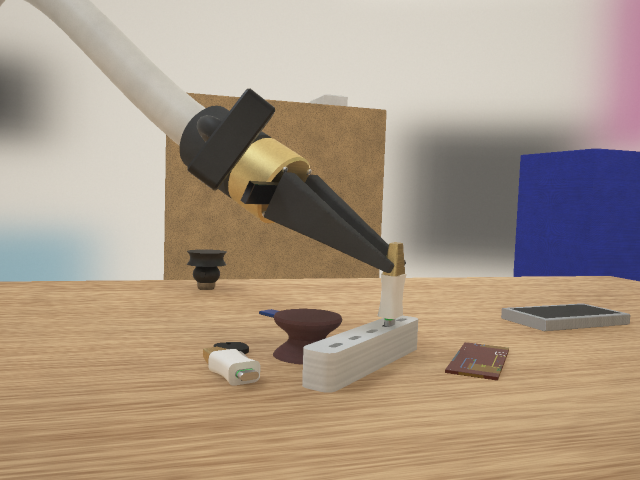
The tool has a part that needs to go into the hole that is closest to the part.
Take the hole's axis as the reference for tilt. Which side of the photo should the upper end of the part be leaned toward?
The left.
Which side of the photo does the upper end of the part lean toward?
The right.
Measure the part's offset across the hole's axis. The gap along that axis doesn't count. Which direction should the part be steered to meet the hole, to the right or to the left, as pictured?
It should be steered to the left.
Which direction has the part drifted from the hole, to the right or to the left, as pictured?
It has drifted to the right.
